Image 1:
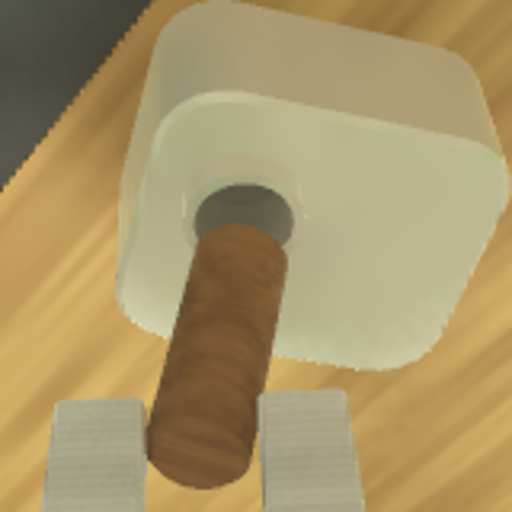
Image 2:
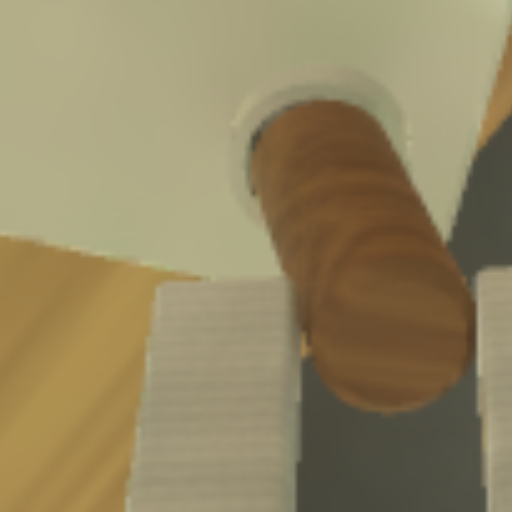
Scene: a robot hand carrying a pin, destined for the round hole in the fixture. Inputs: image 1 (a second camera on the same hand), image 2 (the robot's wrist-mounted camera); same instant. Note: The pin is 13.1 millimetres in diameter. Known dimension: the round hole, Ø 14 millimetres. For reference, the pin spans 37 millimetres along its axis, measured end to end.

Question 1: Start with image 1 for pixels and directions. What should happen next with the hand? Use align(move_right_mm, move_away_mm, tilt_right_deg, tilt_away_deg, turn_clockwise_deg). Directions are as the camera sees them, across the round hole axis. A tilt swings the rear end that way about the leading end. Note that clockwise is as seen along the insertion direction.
align(0.5, -2.3, 11, -2, 0)
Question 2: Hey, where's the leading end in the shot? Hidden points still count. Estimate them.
(242, 253)
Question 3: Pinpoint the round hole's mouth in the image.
(243, 224)
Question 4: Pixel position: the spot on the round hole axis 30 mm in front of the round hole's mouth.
(254, 376)
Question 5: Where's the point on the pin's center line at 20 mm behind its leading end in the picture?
(218, 358)
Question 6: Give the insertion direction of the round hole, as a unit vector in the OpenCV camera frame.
[-0.05, -0.68, 0.74]
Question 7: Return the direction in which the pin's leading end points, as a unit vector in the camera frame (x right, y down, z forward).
[0.15, -0.71, 0.69]
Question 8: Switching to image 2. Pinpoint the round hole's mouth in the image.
(319, 167)
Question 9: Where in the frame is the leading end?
(320, 162)
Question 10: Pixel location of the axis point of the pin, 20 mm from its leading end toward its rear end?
(359, 251)
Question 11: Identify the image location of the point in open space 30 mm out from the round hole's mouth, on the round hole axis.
(306, 329)
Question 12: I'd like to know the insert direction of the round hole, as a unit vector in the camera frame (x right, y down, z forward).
[-0.03, -0.43, 0.90]
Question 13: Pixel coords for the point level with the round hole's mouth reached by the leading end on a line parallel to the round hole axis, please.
(322, 144)
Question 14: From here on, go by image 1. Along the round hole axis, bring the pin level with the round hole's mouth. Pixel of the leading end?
(241, 236)
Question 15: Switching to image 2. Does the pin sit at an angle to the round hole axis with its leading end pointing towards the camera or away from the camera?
Away
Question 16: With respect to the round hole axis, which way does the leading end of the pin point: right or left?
Left
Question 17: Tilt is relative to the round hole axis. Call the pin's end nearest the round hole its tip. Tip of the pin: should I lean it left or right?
Right.
